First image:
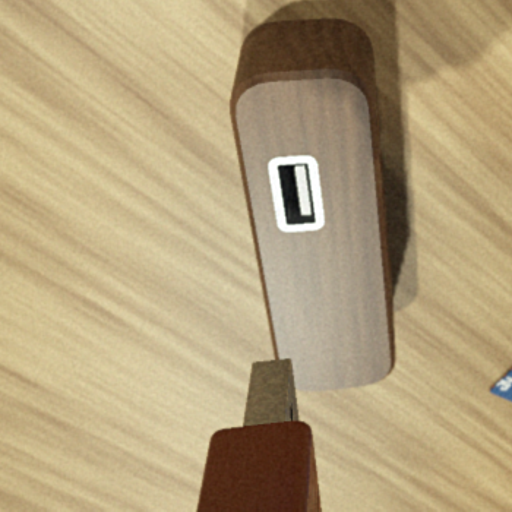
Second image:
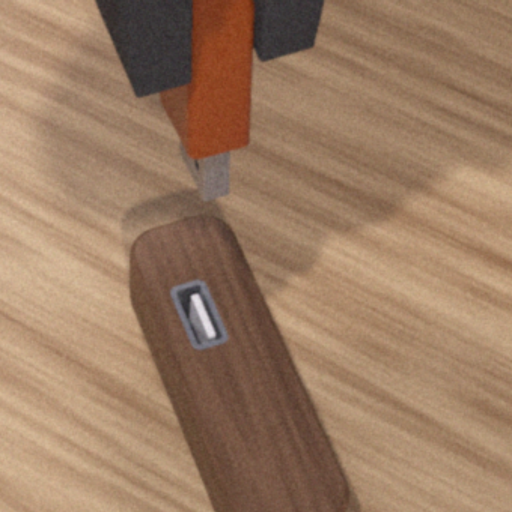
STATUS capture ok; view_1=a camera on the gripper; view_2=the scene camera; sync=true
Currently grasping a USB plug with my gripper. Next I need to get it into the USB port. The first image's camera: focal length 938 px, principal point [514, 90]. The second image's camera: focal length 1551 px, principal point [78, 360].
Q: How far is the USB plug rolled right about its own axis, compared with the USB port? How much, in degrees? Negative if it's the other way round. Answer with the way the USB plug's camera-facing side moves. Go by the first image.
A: 0

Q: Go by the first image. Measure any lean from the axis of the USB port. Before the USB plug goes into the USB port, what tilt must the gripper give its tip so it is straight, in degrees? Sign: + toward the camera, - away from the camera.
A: +8°

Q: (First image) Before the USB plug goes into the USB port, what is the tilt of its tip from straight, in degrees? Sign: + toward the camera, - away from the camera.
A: -8°

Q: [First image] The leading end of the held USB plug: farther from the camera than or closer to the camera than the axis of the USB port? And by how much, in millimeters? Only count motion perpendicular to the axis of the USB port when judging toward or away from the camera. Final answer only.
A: Closer, 2.6 mm

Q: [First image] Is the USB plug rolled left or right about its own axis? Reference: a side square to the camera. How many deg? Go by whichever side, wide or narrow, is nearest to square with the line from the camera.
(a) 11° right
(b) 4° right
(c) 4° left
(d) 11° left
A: d
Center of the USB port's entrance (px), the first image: [297, 194]
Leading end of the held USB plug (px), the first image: [277, 398]
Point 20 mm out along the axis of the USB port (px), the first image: [289, 284]
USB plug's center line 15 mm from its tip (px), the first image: [266, 500]
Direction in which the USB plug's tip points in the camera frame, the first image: [-0.15, -0.41, 0.90]
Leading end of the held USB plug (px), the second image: [204, 174]
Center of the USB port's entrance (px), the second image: [199, 314]
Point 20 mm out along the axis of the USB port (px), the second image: [203, 257]
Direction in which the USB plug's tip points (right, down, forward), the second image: [0.06, 0.60, 0.80]
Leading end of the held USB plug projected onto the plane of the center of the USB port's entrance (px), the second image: [195, 303]
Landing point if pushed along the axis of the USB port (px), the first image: [296, 181]
